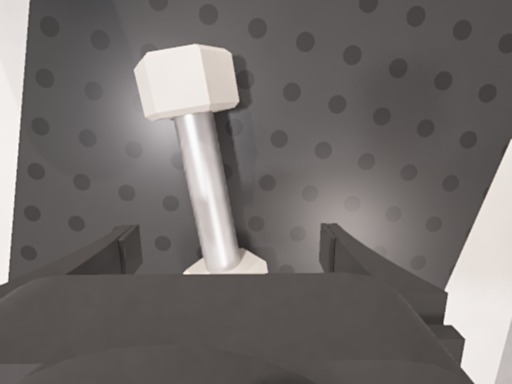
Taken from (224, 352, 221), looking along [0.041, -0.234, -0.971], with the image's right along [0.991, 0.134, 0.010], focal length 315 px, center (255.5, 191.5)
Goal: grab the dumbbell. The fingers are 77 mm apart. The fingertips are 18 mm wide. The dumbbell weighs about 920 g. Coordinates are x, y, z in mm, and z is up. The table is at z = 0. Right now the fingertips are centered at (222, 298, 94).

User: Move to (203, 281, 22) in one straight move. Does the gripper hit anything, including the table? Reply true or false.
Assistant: false
